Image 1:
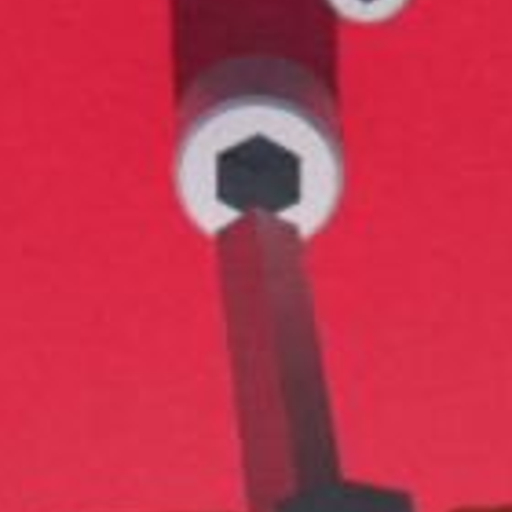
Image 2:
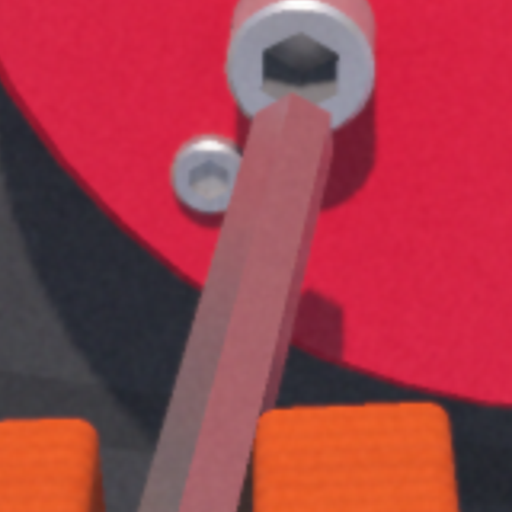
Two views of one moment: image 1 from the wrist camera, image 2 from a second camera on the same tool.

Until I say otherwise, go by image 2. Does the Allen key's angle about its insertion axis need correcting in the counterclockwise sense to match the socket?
No.
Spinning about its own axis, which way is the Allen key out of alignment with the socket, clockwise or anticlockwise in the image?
It's out anticlockwise.
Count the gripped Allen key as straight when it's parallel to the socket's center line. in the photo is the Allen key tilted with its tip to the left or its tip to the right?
right
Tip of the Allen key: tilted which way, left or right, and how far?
4° to the right
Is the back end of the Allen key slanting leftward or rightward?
It slants leftward.
